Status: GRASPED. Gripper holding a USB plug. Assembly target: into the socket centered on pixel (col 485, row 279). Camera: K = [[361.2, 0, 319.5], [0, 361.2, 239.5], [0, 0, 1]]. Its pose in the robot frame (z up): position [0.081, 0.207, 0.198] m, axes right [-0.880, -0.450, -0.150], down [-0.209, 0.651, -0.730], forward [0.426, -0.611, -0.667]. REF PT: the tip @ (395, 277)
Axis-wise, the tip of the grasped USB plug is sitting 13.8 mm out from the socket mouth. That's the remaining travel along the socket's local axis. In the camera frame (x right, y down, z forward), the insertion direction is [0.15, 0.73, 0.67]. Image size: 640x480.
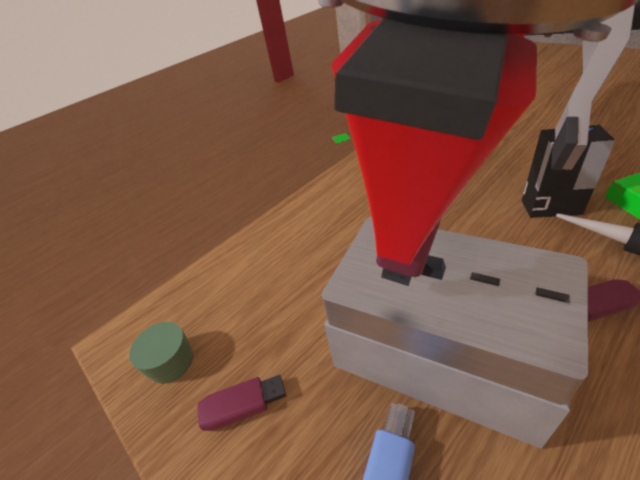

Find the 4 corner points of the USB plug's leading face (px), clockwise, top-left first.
(383, 269), (411, 277), (408, 286), (380, 277)

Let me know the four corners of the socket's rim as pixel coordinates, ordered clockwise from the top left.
(471, 271), (501, 278), (499, 286), (469, 279)

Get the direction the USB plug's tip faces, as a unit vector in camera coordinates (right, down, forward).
[0.04, 0.58, 0.81]

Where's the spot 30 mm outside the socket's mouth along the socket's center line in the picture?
(496, 229)

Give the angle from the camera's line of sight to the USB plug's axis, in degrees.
30.9°

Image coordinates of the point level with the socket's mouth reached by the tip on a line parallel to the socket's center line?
(396, 298)

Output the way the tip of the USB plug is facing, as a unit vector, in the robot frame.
[0.19, -0.13, -0.97]

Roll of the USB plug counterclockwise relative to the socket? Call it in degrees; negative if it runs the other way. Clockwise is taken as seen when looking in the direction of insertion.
3.8

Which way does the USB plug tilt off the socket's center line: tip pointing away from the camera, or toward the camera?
Away

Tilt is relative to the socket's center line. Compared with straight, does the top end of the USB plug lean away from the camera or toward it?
toward

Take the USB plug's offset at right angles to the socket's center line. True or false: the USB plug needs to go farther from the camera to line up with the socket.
True

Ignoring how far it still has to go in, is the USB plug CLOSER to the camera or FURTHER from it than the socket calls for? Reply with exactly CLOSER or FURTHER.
CLOSER

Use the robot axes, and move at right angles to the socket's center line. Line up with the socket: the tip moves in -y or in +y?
-y

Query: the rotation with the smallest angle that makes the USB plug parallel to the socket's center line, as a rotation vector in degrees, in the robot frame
[8, 11, 0]

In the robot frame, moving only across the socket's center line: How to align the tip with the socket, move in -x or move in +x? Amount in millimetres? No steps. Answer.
-x, 33.5 mm

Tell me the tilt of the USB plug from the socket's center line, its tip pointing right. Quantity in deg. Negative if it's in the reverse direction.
-9.4

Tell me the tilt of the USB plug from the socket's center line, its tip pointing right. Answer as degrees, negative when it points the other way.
-9.4

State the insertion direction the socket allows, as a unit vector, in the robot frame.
[0.00, 0.00, -1.00]
